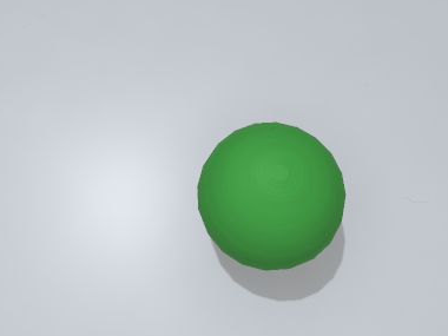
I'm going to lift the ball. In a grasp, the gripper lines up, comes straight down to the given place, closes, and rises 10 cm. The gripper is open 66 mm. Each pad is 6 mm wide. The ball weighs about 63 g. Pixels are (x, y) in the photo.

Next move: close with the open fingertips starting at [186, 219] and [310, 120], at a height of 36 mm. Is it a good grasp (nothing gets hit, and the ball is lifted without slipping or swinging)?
Yes
